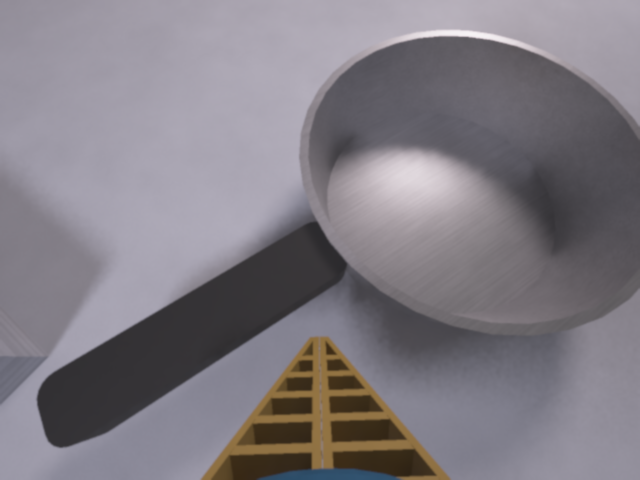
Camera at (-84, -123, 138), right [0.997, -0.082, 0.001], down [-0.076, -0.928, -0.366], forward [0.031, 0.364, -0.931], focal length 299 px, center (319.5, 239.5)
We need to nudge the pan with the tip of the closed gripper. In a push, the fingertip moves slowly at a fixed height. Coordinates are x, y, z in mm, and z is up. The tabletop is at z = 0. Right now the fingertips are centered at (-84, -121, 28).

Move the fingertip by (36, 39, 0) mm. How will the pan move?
It slides along with almost no turn.

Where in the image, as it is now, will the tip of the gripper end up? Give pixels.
(402, 237)

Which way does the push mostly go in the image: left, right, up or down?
up

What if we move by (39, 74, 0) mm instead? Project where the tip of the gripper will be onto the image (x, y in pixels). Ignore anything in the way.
(395, 163)

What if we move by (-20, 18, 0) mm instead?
(260, 301)
